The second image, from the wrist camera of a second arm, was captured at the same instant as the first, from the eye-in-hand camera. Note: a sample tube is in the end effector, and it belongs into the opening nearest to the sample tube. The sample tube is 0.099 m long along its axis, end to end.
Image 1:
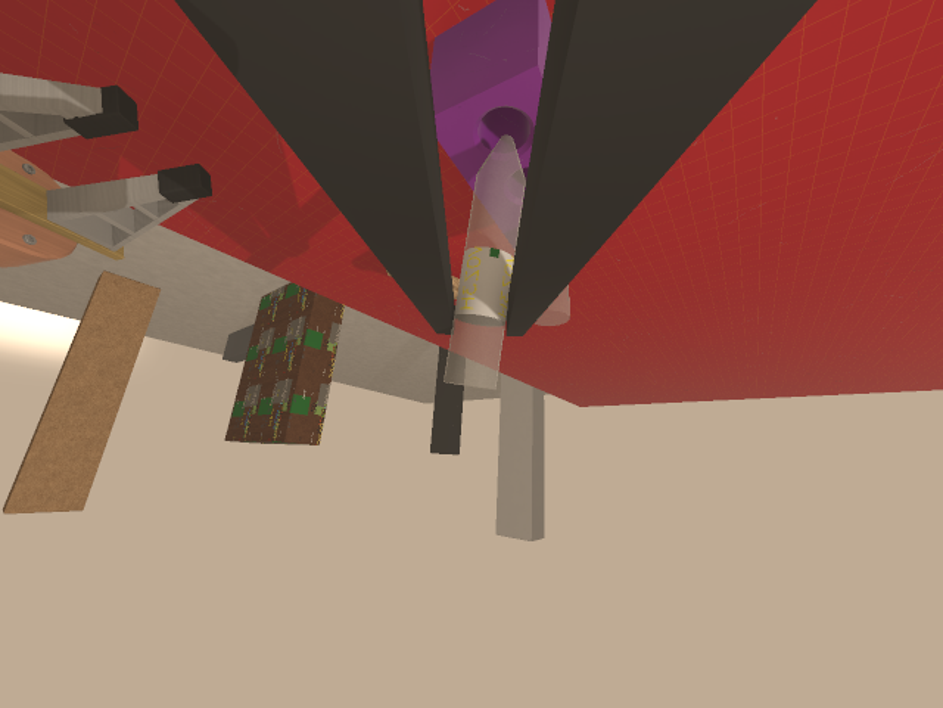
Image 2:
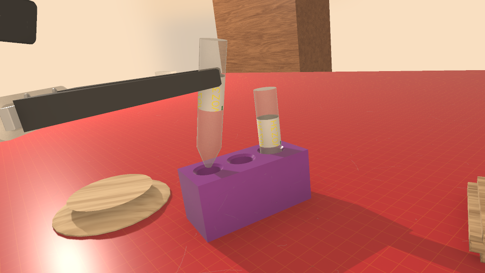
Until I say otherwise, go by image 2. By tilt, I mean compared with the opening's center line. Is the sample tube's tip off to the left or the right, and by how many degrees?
The left, 10°
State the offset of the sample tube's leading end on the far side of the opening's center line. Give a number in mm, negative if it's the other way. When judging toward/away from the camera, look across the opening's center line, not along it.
+1.4
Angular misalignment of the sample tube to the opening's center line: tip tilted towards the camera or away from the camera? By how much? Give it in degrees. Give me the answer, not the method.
away, 7°
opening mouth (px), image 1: [503, 135]
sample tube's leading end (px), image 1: [507, 139]
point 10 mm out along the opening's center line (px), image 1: [502, 155]
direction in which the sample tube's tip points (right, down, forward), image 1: [0.15, -0.98, 0.11]
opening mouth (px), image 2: [208, 169]
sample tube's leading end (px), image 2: [208, 166]
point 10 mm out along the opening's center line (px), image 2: [206, 157]
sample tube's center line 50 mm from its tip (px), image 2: [210, 106]
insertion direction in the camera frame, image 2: [0.12, 0.95, 0.28]
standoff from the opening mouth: 1.6 mm
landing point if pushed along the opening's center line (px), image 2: [208, 168]
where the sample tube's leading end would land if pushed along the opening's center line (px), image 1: [507, 136]
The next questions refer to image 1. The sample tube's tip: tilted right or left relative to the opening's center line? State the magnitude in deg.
right, 6°
